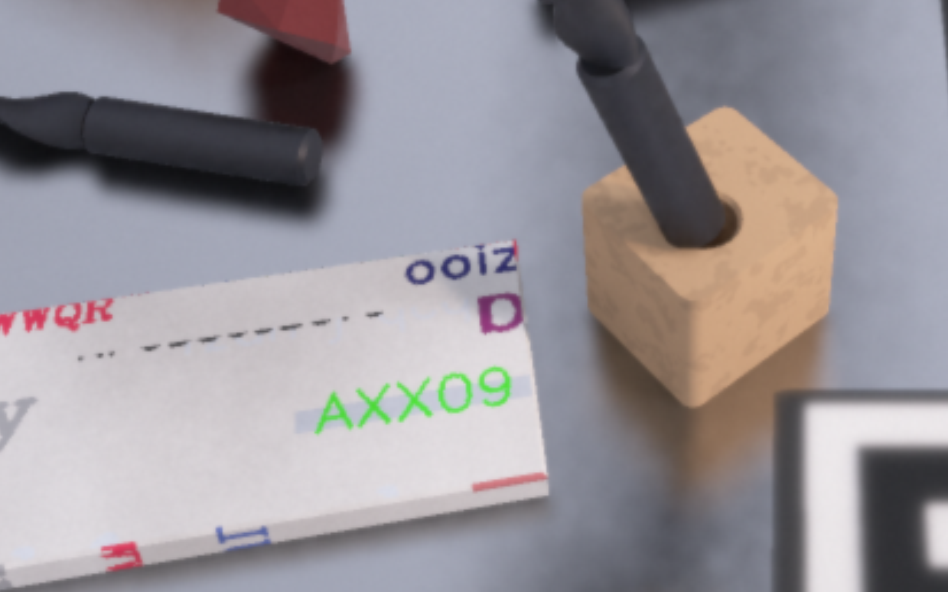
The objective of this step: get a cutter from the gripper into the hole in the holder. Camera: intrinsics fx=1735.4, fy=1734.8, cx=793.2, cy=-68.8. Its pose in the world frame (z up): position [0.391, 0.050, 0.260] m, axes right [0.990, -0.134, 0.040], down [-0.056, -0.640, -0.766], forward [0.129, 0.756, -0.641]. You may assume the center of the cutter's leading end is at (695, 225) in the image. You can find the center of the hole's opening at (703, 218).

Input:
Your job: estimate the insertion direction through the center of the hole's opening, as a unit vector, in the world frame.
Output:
[0.00, 0.00, -1.00]
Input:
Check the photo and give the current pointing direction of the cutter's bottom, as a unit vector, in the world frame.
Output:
[0.30, 0.04, -0.95]
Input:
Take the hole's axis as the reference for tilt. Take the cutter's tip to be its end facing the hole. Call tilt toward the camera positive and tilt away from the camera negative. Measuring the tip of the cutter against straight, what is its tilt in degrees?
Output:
-4°
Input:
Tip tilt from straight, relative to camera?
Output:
4° away from the camera.
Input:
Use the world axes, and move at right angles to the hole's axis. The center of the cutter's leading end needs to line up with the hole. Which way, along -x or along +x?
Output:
+x
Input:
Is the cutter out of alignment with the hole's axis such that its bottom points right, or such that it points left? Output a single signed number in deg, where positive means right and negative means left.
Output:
17
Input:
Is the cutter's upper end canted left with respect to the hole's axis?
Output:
yes
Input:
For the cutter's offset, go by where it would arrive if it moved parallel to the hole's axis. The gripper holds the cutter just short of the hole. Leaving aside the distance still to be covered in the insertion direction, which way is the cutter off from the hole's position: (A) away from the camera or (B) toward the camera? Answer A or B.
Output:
B
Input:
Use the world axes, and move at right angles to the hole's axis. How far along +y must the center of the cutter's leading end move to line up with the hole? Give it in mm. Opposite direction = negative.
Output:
2.3
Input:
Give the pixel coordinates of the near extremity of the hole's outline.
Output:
(703, 245)
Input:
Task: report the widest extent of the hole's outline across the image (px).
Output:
69
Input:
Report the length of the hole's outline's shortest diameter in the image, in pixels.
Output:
53
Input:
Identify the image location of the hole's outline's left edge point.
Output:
(669, 218)
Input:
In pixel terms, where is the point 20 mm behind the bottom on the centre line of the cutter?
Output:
(655, 146)
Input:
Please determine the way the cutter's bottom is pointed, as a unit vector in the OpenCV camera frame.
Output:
[0.25, 0.69, 0.68]
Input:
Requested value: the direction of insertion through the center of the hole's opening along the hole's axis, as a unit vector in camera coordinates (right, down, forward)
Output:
[-0.04, 0.77, 0.64]
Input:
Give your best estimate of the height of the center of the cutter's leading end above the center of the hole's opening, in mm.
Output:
1.4
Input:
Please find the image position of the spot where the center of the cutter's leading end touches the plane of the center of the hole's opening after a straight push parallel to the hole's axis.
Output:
(695, 231)
